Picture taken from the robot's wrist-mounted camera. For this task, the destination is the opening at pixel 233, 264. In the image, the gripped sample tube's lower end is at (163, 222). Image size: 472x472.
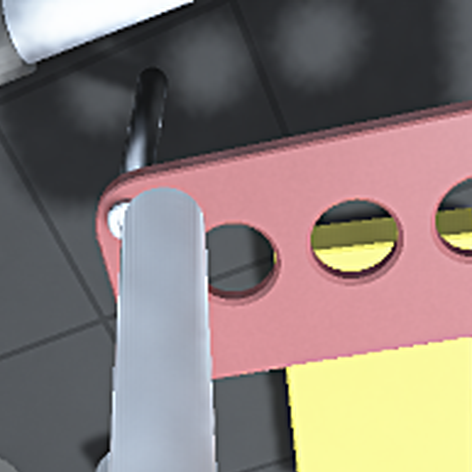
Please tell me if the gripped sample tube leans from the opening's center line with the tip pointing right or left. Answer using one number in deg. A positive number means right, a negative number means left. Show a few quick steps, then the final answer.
Tip at (163, 222)
30 mm back along its center line: (162, 356)
If it were straight, that would be at (144, 356)
The difference has a component of 18.0 px right
At about 9.03 px/mm, that's 18.0 / 9.03 = 2.0 mm
Its back end leans asin(2.0 / 30) = 4° that way, so its tip points left
=> -4
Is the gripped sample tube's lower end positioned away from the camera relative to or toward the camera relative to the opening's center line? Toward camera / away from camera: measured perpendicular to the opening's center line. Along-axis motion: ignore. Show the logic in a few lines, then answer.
Tip at (163, 222), opening at (233, 264)
Gap along the axis ≈ 16.3 mm
Pushed straight in, it lands at (171, 163)
Its miss has a component of 95.9 px toward the camera
Scale that way ≈ 6.5 px/mm
Offset = 95.9 / 6.5 = 14.8 mm
=> toward
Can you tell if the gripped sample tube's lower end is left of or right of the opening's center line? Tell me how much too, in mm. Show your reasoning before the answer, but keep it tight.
Tip at (163, 222), opening at (233, 264)
Gap along the axis ≈ 16.3 mm
Pushed straight in, it lands at (171, 163)
Its miss has a component of 70.6 px left
Scale that way ≈ 7.06 px/mm
Offset = 70.6 / 7.06 = 10.0 mm
=> left, 10.0 mm
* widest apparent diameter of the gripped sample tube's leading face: 74 px
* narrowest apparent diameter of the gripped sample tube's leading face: 68 px
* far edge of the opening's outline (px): (228, 301)
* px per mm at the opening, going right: 6.9
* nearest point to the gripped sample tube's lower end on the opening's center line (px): (229, 327)
